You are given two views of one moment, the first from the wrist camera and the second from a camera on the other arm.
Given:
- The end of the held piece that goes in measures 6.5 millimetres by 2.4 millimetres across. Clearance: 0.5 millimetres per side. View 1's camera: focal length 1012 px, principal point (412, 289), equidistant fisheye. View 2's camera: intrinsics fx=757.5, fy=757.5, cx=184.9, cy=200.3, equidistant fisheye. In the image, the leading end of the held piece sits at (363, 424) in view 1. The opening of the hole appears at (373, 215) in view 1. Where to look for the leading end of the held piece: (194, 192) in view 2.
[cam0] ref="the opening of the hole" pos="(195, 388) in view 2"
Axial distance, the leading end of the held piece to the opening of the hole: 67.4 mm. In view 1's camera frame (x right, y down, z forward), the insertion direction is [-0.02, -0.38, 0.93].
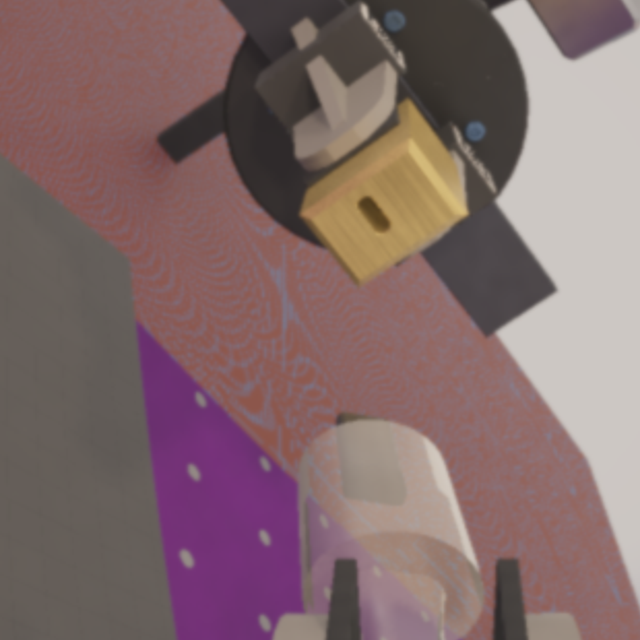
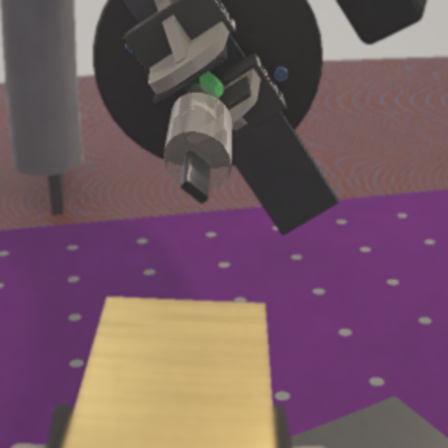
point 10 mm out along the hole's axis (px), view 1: (372, 233)
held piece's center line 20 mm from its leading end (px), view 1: (378, 509)
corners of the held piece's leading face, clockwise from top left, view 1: (337, 410), (392, 419), (387, 437), (333, 428)
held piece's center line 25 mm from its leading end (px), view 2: (199, 138)
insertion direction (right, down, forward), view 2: [-0.05, 0.39, -0.92]
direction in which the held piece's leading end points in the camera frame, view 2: [-0.06, 0.50, -0.86]
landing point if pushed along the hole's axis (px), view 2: (170, 400)
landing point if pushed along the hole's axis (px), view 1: (374, 234)

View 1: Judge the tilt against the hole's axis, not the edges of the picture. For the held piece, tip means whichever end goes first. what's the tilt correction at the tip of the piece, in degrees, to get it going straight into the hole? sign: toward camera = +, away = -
+5.0°

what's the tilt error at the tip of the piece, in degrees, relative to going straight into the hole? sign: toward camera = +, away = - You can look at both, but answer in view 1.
-5.0°

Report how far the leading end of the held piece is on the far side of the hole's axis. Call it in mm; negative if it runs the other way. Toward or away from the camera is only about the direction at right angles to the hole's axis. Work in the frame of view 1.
3.6

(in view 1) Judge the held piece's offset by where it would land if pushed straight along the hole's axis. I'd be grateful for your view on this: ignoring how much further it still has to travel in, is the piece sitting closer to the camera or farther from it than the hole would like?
farther

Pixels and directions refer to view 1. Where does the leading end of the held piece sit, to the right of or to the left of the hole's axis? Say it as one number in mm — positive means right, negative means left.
0.3

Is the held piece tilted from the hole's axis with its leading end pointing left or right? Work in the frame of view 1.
left

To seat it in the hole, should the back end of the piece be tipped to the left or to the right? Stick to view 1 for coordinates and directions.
left

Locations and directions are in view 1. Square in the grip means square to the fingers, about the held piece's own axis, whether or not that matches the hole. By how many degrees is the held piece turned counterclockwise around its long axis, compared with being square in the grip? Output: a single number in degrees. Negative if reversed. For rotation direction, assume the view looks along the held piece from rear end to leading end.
-14.1

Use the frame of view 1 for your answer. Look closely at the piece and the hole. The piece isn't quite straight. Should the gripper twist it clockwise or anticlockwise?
clockwise

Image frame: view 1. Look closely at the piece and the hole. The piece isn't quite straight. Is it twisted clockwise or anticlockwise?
anticlockwise
